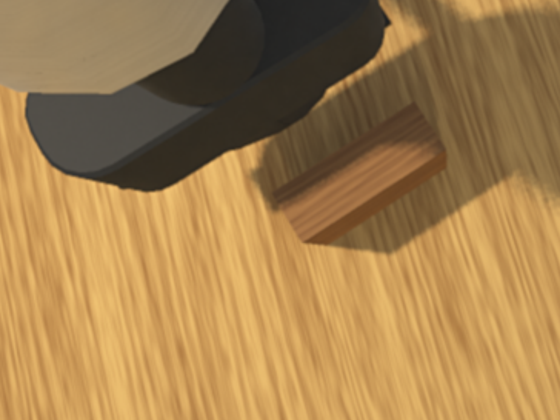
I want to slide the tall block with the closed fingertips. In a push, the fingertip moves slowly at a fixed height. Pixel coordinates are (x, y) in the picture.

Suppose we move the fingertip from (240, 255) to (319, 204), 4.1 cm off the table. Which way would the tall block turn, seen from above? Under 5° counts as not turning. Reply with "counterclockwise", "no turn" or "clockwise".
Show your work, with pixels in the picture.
In the picture, it goes mostly right.
The center of mass is at (367, 178). Projected to the push's height, it's at (364, 175).
The push's line passes through the center of mass.
Pushing right, through the center of mass, slides it with almost no turn.
Answer: no turn
